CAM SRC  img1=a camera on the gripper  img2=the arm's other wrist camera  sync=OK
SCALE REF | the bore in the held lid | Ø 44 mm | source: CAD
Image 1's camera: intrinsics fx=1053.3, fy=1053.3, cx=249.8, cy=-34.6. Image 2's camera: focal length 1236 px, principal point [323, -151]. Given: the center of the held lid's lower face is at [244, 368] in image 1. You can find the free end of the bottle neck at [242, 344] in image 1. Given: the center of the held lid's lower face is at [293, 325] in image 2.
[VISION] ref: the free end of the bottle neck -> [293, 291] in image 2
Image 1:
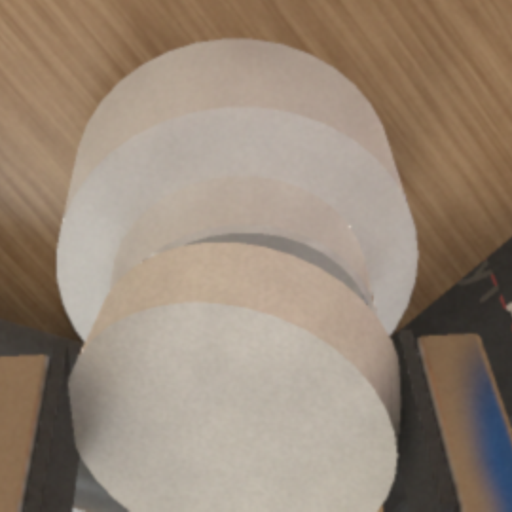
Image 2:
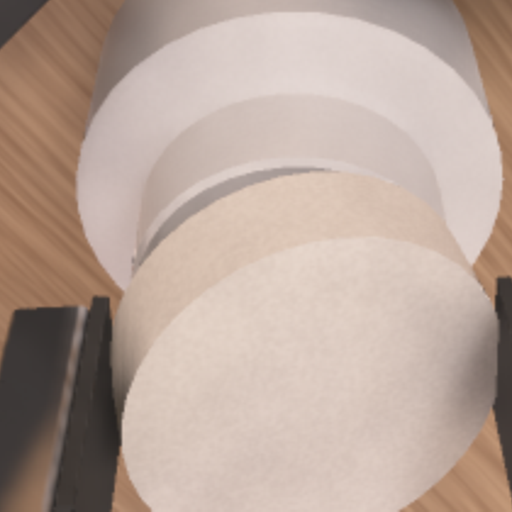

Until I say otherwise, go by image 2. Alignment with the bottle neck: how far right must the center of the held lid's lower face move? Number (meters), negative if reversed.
+0.0002
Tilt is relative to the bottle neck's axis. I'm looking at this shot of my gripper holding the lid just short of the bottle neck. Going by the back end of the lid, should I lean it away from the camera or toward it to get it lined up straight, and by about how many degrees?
Away from the camera, 2.9°
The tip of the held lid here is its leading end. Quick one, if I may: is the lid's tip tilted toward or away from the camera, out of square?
Away
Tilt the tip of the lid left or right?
Right
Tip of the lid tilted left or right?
Left
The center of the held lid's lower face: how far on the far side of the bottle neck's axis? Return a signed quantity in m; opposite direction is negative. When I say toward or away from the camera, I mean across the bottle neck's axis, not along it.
+0.0003
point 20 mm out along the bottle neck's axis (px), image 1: [247, 445]
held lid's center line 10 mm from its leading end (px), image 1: [231, 420]
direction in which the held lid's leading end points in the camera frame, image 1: [0.19, -0.40, 0.90]
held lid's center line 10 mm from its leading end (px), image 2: [313, 383]
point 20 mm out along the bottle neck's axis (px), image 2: [297, 418]
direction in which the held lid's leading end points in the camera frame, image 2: [-0.27, -0.35, 0.90]
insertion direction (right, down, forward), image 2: [-0.04, -0.42, 0.91]
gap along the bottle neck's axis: 0.0055 m
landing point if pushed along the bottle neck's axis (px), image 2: [292, 293]
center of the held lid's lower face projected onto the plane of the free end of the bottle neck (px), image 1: [243, 343]
